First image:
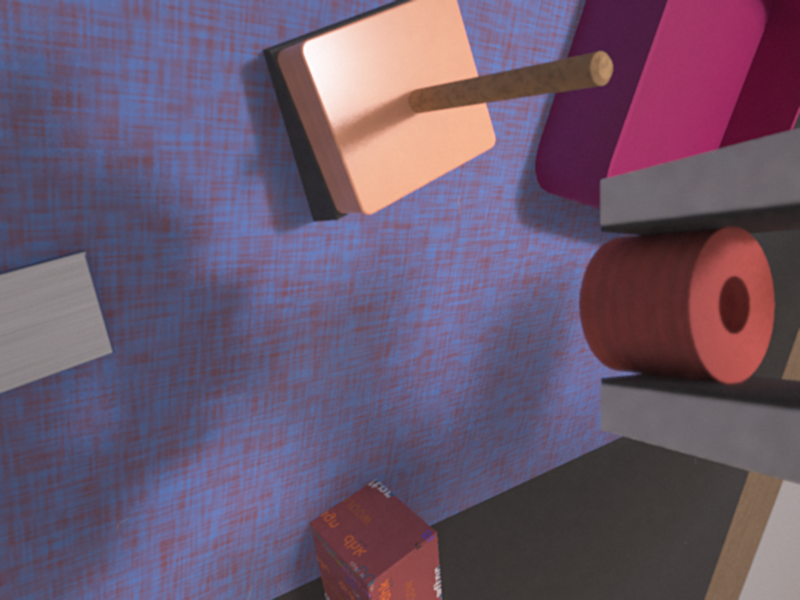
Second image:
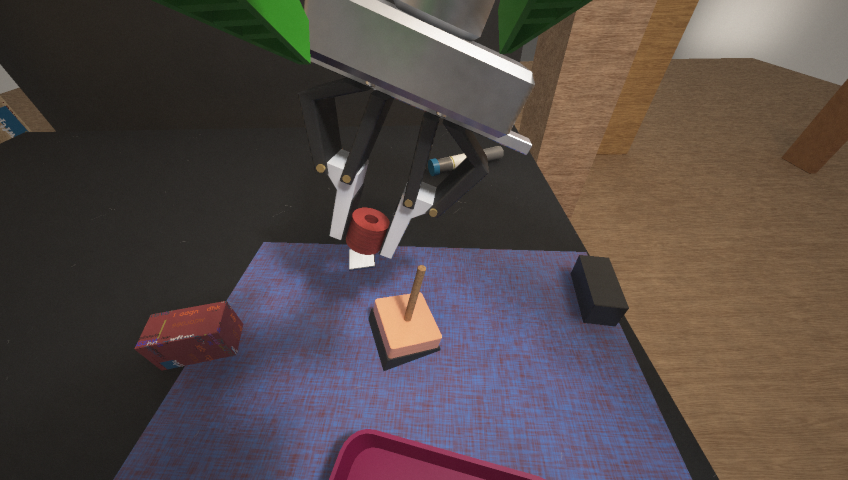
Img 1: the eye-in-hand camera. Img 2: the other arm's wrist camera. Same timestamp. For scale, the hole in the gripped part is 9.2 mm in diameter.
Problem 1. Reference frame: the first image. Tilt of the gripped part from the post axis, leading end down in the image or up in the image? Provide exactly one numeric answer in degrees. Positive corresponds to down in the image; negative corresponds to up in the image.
+8
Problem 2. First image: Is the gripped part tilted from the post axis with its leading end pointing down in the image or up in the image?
Down
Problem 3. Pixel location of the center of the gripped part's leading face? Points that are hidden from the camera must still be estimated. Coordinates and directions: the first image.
(623, 304)
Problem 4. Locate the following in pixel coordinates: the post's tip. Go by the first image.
(605, 67)
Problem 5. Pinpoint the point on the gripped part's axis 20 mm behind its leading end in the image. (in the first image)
(730, 305)
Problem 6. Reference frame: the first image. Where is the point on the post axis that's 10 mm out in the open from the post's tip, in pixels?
(653, 59)
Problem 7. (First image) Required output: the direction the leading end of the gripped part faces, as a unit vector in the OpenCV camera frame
[-0.56, 0.00, 0.83]
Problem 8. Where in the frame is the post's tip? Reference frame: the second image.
(422, 267)
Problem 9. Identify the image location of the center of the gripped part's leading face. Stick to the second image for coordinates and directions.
(363, 242)
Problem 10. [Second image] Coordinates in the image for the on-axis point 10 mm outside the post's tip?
(425, 256)
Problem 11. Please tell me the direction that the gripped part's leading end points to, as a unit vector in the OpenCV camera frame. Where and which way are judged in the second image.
[-0.35, 0.75, 0.57]
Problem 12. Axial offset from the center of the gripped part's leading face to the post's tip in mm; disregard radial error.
9 mm
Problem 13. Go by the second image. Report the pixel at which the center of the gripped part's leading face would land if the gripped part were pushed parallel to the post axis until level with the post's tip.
(362, 252)
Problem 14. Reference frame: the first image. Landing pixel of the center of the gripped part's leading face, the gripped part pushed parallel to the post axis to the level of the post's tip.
(583, 297)
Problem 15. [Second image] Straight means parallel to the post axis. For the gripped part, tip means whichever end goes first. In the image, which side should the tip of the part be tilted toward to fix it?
Right
